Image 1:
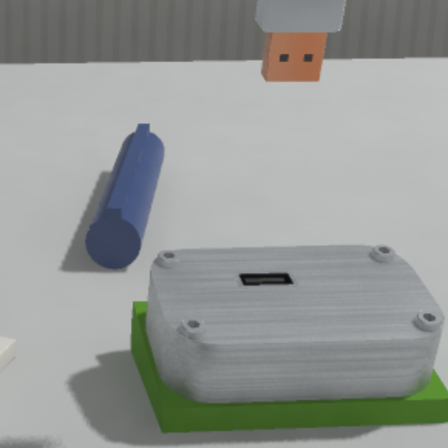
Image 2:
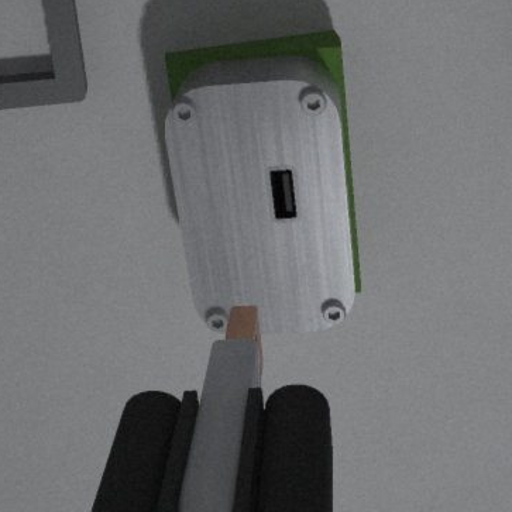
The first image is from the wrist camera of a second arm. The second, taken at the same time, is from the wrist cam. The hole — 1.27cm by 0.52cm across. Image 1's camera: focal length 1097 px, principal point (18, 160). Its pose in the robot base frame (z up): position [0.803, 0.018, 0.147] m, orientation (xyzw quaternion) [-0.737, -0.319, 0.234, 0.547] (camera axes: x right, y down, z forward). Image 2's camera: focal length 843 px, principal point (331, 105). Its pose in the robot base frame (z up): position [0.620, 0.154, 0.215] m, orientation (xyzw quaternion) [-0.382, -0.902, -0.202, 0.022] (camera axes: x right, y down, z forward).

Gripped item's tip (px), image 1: (289, 77)
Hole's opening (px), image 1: (265, 279)
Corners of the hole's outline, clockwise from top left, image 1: (237, 274), (288, 272), (294, 284), (243, 285)
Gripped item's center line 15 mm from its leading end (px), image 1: (299, 13)
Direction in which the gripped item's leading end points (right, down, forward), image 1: [-0.02, 0.88, 0.47]
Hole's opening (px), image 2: (283, 194)
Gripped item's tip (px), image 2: (247, 334)
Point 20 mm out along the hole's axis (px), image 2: (278, 239)
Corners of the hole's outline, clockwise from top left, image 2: (269, 170), (291, 169), (297, 217), (275, 219)
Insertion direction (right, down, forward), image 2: [0.00, -0.37, 0.93]
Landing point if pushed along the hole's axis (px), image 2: (270, 185)
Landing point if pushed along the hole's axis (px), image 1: (258, 286)
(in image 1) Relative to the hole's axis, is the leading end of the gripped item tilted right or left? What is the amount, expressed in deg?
Right, 0.1°
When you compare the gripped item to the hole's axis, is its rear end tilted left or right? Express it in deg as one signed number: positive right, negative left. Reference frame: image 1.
-0.1
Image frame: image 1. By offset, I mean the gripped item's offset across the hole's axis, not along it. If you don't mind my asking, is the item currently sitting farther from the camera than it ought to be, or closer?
closer
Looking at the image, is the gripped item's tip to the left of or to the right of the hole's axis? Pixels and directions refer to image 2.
Left
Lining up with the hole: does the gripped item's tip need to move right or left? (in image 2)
Right
